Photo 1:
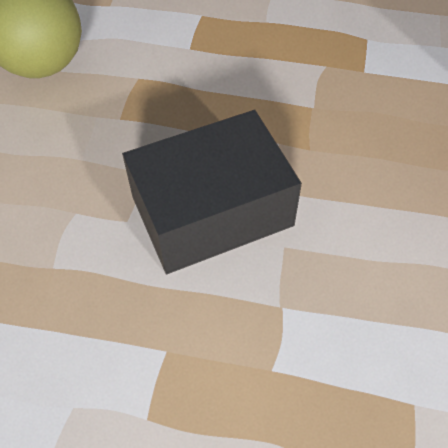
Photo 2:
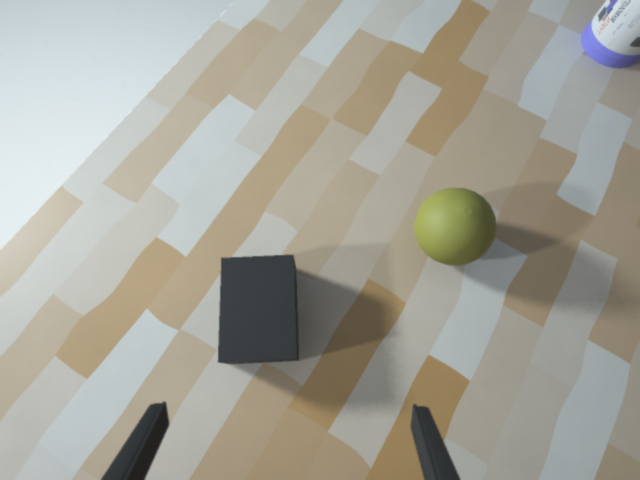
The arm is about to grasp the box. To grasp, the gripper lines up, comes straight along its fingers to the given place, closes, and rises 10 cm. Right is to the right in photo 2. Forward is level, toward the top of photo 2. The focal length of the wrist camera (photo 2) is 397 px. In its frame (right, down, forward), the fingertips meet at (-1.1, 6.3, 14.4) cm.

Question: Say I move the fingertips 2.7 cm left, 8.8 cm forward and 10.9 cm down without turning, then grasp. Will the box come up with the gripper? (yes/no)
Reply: yes

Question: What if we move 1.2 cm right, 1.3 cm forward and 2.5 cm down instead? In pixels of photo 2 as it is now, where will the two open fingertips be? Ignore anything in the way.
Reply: (220, 374) and (423, 376)

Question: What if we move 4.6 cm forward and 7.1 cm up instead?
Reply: (84, 219) and (464, 223)
